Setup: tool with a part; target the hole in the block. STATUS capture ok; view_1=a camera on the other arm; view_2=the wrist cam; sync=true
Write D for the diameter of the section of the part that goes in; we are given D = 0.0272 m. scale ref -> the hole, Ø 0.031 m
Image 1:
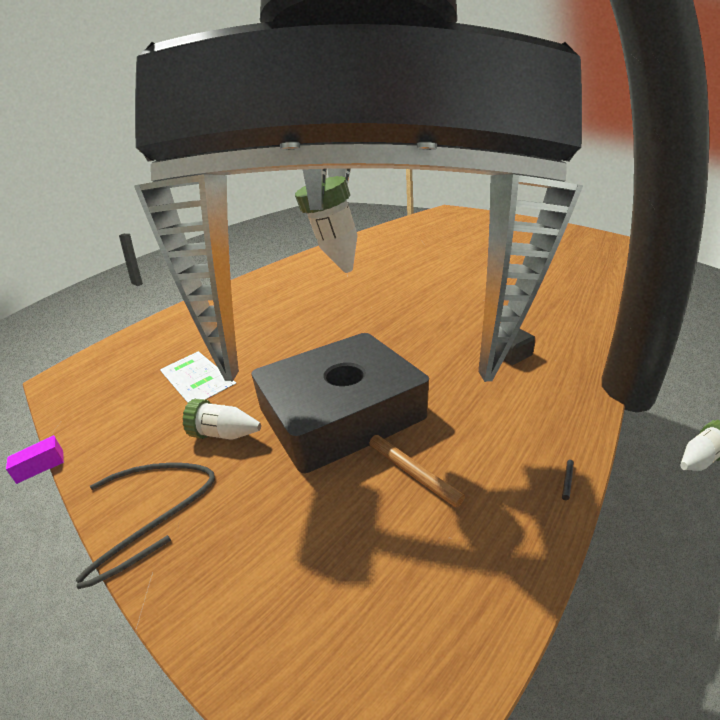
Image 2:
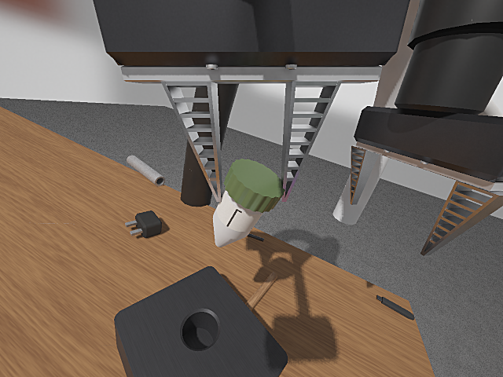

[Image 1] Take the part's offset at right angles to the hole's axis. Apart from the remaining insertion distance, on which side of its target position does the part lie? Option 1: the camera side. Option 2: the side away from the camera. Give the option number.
1

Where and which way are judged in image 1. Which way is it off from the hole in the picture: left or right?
Right

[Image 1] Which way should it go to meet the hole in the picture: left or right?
Left

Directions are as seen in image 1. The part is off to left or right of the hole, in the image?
Right

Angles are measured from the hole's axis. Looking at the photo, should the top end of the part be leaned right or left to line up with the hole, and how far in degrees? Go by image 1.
Right, 12°

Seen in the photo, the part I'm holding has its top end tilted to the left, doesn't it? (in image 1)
Yes

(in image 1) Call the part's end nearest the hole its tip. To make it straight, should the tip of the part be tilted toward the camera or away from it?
The tip should be tilted 9° toward the camera.

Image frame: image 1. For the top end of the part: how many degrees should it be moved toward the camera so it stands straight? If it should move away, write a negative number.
-9°

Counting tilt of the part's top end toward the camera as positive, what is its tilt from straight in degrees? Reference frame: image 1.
9°
